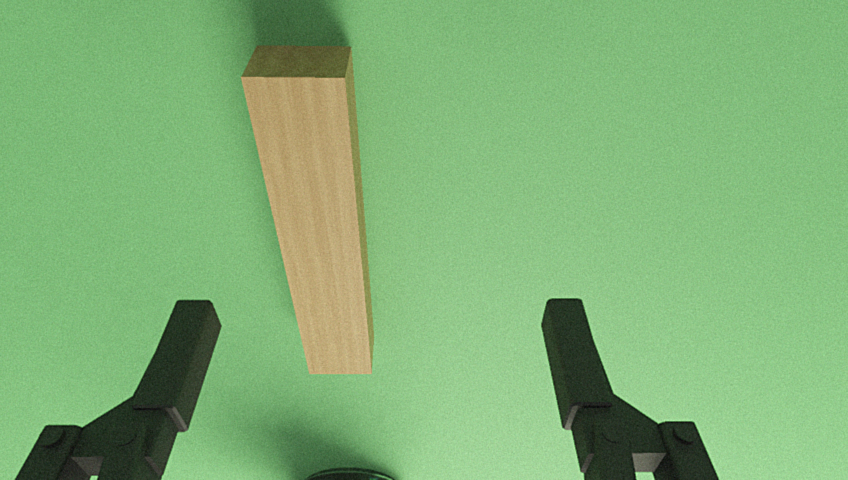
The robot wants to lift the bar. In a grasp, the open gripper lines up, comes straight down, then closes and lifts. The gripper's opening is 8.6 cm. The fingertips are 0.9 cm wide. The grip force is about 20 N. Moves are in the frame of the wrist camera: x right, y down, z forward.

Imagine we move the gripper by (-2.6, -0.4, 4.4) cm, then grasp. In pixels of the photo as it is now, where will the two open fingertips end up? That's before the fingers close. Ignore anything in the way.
(190, 283) and (440, 282)

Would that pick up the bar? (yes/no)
no

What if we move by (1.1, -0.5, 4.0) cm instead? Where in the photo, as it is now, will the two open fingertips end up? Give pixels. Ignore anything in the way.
(296, 283) and (550, 282)
